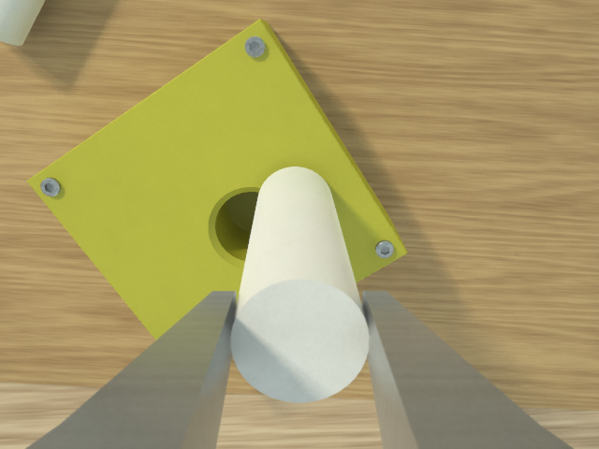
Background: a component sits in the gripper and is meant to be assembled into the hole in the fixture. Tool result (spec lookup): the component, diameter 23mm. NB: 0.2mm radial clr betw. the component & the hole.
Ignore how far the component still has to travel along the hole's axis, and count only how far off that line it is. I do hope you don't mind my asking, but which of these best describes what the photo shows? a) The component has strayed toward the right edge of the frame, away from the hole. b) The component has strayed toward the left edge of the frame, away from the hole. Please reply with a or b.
a

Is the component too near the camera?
Yes
